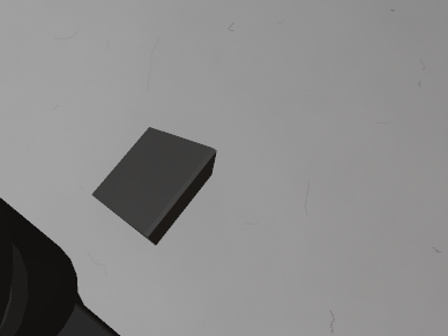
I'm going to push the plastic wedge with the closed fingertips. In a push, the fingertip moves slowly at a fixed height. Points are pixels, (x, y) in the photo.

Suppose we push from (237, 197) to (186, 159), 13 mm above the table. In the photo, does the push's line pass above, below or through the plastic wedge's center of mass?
Above it

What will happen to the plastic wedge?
It slides, and turns counterclockwise by about 50° (seen from above).
